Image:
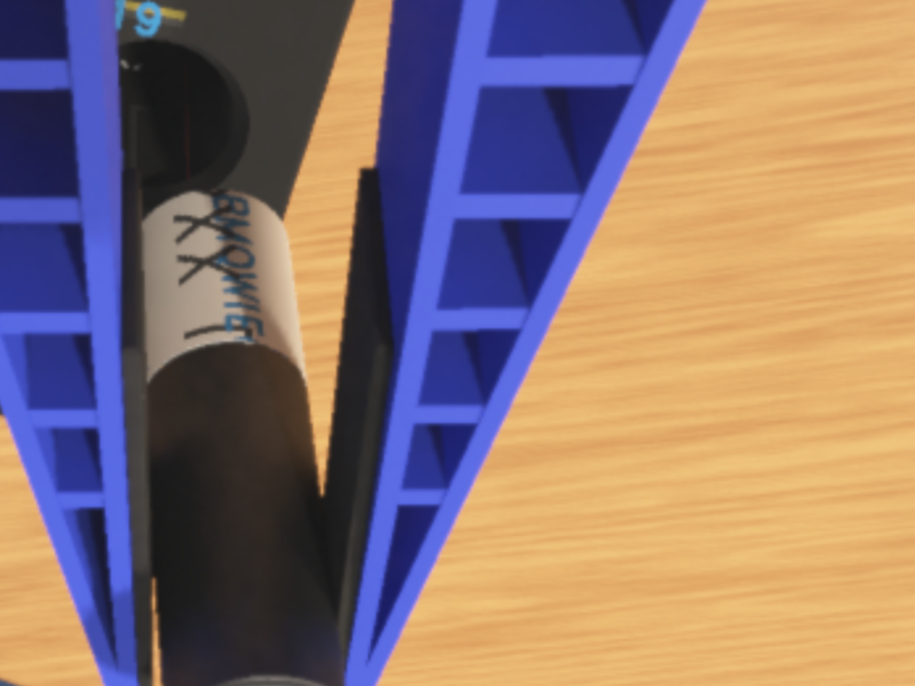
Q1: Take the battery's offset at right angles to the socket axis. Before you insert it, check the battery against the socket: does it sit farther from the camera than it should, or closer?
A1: Farther

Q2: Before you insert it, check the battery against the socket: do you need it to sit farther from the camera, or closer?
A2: Closer

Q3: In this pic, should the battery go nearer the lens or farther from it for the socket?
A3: Nearer

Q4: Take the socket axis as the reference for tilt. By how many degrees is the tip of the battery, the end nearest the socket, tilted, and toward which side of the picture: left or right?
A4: 3° to the left

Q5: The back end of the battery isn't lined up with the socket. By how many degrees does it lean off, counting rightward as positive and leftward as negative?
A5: +3°

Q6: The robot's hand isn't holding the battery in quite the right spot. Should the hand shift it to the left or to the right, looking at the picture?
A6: It should shift it to the left.

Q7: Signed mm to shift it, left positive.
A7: 4.9 mm
